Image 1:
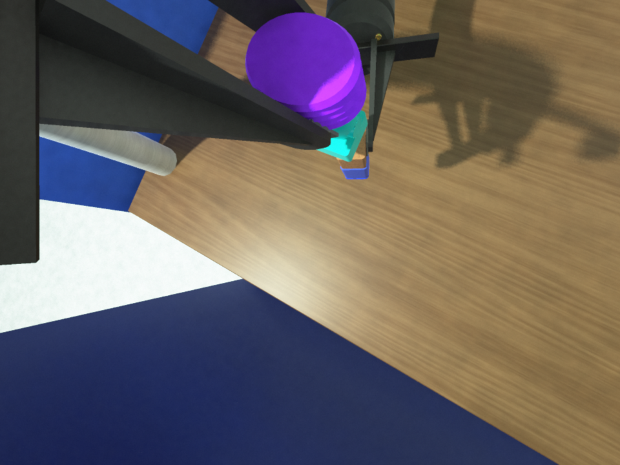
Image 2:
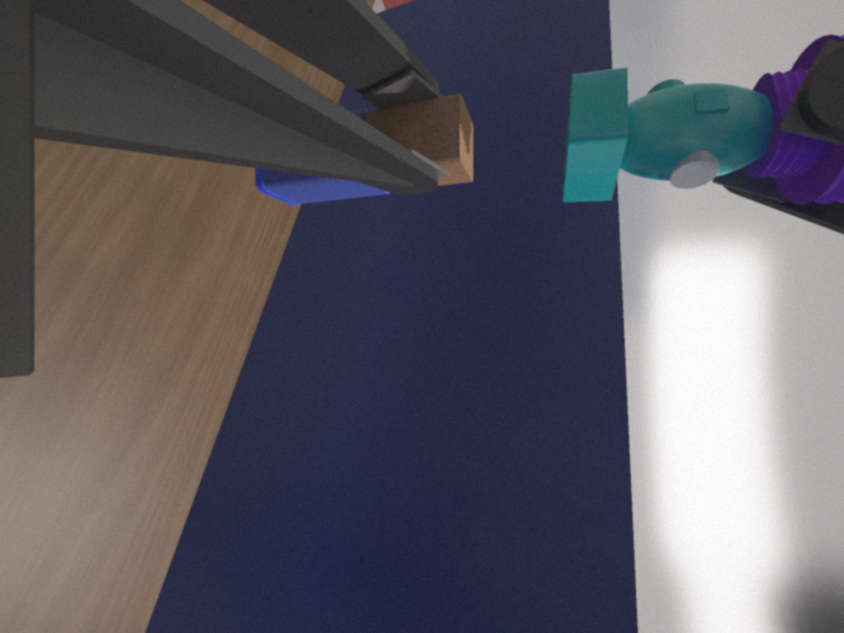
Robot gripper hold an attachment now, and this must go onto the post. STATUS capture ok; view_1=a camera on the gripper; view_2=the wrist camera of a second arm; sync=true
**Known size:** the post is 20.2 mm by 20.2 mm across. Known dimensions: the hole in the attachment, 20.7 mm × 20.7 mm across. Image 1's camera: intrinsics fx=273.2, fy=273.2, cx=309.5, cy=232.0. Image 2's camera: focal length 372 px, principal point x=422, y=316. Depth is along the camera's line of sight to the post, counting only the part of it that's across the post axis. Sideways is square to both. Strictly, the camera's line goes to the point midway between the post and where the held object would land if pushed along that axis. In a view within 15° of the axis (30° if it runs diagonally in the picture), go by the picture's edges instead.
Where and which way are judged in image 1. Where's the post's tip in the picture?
x=350, y=145
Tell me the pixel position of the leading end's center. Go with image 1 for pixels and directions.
x=340, y=135
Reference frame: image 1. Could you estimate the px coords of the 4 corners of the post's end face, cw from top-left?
x=336, y=131, x=365, y=129, x=364, y=159, x=335, y=160
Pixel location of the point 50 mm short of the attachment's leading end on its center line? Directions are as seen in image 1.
x=318, y=96
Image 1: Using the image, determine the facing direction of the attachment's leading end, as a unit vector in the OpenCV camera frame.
[0.29, -0.01, 0.96]
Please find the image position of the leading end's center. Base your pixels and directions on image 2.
x=566, y=142
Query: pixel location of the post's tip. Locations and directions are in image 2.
x=467, y=140
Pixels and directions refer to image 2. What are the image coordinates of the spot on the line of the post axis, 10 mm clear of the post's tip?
x=499, y=135
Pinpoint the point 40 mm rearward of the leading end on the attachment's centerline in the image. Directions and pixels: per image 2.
x=729, y=128
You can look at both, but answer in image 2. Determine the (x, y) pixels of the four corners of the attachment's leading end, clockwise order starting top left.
x=571, y=71, x=567, y=139, x=562, y=204, x=565, y=143
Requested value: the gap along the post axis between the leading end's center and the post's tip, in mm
29.5 mm
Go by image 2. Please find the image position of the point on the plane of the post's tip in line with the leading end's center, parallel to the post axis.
x=468, y=155
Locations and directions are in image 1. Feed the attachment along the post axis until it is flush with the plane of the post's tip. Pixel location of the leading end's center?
x=345, y=149
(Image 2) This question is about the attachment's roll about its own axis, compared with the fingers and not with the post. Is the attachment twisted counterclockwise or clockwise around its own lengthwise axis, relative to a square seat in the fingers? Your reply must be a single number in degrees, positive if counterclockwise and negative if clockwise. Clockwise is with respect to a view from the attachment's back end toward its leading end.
-23
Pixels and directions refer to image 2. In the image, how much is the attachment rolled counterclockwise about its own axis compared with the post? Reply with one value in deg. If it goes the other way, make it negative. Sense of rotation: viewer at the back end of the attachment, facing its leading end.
-23
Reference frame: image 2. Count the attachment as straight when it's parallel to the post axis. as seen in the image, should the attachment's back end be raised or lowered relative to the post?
it should be raised.
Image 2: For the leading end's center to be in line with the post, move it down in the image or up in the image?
up
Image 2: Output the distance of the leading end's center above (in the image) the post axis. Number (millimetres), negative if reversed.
-4.4
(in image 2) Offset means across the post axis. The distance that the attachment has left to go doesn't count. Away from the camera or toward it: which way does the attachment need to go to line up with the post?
toward
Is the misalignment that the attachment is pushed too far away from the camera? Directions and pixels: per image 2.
Yes
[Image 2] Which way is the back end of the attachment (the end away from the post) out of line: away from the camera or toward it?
Toward it
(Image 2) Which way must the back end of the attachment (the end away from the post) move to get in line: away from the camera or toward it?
Away from the camera
